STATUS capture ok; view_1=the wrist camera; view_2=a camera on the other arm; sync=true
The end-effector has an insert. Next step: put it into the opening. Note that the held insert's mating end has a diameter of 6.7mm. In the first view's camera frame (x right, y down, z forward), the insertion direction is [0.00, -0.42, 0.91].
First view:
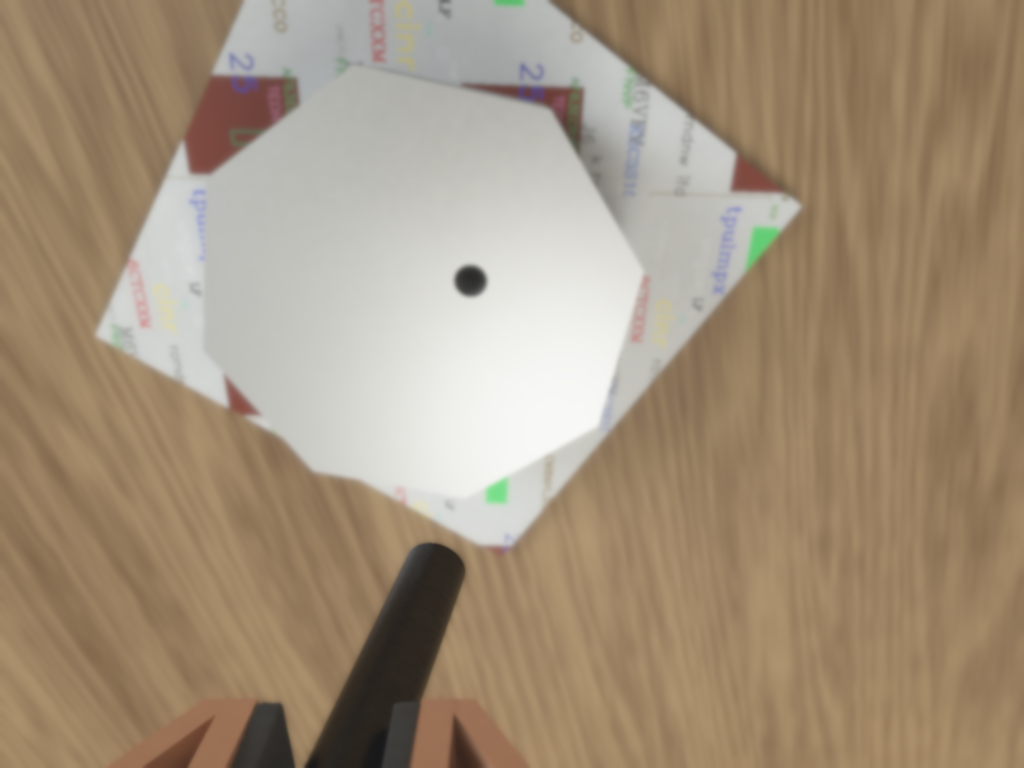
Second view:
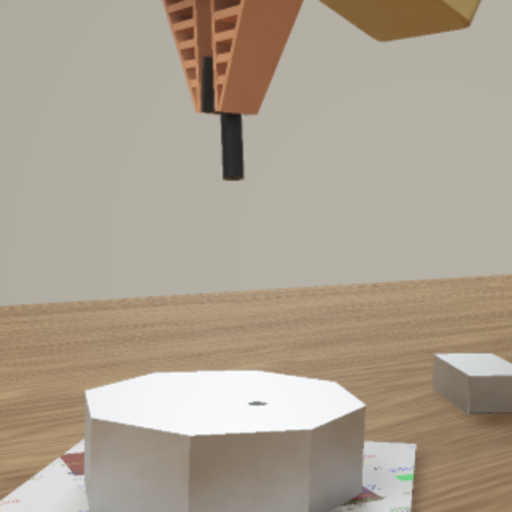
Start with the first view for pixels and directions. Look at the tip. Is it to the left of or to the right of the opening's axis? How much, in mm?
right, 2.3 mm
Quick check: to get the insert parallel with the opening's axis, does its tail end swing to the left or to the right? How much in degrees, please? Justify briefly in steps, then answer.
Tip at (435, 567)
20 mm back along its center line: (366, 734)
If it were straight, that would be at (408, 737)
The difference has a component of 42.8 px to the left
At about 12.6 px/mm, that's 42.8 / 12.6 = 3.4 mm
Its tail end leans asin(3.4 / 20) = 10° that way, so its tip points to the right
So: right, 10 degrees
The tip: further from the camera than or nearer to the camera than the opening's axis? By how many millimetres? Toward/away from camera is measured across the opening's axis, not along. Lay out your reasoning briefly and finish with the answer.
The first view: tip at (435, 567), opening at (470, 281)
The second view: tip at (233, 179), opening at (257, 403)
Let g be the gap along the axis, d the offset away from the first view's camera, and s the offset to the right in the first view
s ≈ 2.3 mm
In the first view it looks 30.6 mm out along the axis: 0.28 g + 0.96 d - 0.03 s = 30.6
In the second view it looks 70.4 mm out along the axis: 0.97 g - 0.05 d - 0.23 s = 70.4
Solving: g = 73.7 mm, d = 10.5 mm
So: further, 10.5 mm
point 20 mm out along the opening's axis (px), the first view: (464, 312)
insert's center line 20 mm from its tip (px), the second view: (231, 116)
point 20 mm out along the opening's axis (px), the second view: (259, 343)
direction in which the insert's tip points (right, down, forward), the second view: [0.05, 1.00, -0.05]
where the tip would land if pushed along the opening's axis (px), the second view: (226, 406)
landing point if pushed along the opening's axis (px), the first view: (472, 331)
